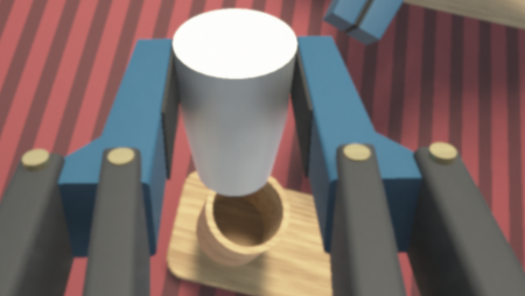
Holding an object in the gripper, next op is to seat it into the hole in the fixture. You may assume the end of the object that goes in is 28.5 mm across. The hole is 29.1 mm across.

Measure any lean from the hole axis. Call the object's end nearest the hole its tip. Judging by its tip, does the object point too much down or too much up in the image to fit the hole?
down
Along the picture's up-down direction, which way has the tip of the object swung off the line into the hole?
Downward
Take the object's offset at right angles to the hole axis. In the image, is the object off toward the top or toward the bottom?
Bottom
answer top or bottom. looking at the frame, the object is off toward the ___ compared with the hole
bottom
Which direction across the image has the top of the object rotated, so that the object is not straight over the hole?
Left
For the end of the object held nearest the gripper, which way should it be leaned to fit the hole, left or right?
right
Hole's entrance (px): [248, 209]
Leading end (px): [233, 167]
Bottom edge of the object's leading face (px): [234, 195]
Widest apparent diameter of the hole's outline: 74 px
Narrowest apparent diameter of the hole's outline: 70 px
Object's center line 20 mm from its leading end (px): [234, 115]
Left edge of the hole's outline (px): [212, 209]
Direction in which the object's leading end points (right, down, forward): [0.00, 0.80, 0.60]
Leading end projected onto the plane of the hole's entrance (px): [209, 212]
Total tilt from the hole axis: 31 deg
